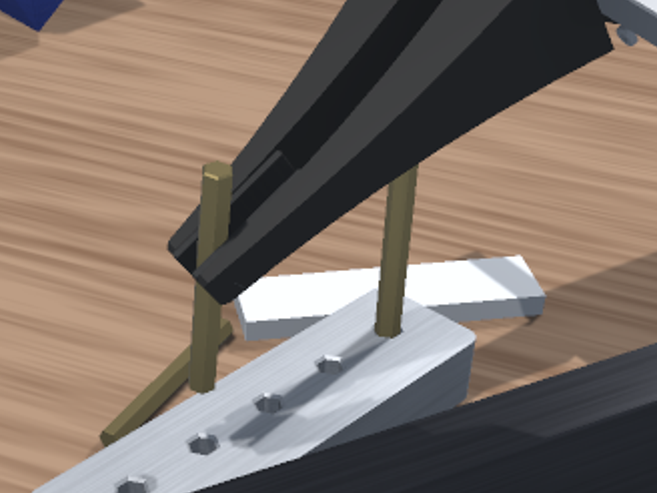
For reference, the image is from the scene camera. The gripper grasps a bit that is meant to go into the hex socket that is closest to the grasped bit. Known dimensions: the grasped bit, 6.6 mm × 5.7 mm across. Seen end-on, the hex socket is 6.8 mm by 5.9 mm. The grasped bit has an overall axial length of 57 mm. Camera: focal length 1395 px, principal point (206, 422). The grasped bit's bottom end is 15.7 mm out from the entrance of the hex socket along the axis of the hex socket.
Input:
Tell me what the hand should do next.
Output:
Tilt the bit's top 3 degrees left and 5 degrees farther from the camera, pivoting on its tip. Twist it 12 degrees counterclockwise, as seen from its top. Shift the bit 1.3 mm closer to the camera. Then guide it straight in.
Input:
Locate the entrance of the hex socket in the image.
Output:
(202, 443)
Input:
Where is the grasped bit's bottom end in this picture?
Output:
(201, 385)
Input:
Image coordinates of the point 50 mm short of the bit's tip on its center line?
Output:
(215, 198)
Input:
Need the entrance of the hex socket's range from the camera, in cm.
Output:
31.8 cm
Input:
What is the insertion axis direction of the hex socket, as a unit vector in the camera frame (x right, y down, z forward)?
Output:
[0.00, 0.78, 0.63]
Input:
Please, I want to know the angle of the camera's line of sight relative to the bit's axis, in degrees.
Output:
48 degrees
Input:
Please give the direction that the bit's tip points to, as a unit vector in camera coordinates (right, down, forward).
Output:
[-0.06, 0.72, 0.69]
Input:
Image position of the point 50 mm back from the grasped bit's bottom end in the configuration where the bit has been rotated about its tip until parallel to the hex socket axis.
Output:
(201, 186)
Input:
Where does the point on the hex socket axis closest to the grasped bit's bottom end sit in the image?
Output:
(202, 389)
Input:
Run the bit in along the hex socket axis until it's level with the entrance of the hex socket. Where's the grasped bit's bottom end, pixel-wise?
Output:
(201, 440)
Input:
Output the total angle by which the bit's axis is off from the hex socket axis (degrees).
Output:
6 degrees
